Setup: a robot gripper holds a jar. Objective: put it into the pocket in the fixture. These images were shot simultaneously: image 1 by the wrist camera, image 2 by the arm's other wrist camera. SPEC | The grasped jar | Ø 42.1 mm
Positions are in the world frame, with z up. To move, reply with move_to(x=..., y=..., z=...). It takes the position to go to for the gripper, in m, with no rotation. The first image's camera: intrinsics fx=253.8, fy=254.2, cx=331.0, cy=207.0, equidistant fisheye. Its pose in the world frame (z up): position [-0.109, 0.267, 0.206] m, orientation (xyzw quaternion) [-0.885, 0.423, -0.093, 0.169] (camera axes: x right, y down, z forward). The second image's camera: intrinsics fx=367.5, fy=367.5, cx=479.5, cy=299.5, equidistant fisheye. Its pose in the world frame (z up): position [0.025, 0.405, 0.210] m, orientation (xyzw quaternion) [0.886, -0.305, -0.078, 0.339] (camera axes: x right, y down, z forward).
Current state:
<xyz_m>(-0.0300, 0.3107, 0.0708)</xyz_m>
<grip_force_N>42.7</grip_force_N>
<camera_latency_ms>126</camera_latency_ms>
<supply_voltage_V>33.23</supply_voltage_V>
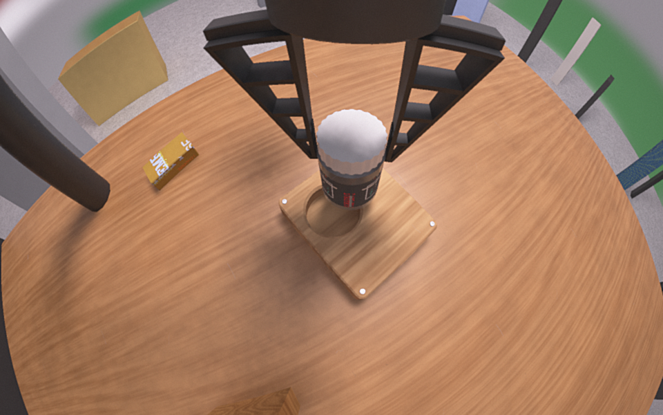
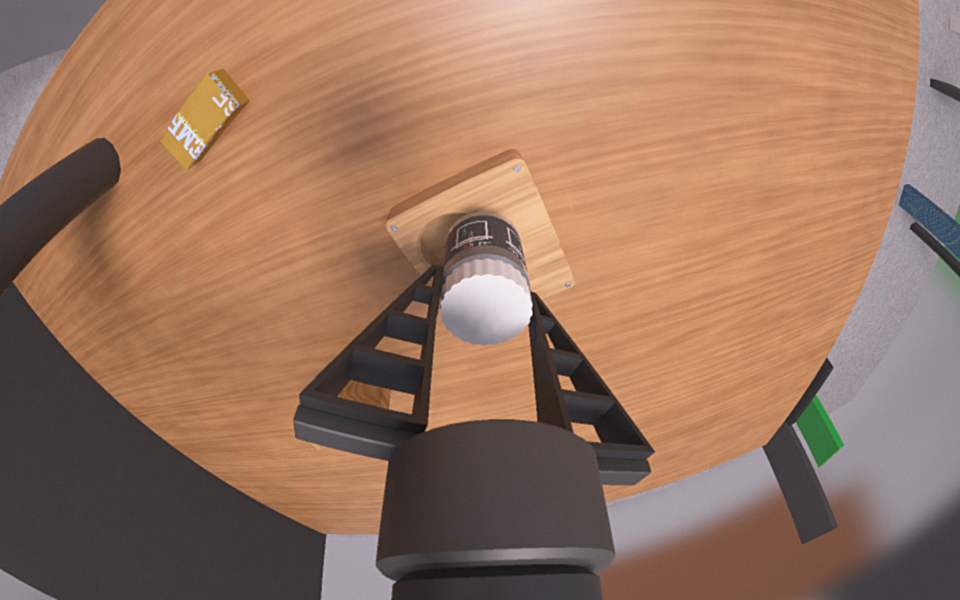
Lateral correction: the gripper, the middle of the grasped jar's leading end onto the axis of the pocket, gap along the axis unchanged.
move_to(x=-0.0487, y=0.3118, z=0.0708)
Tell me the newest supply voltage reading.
33.23 V
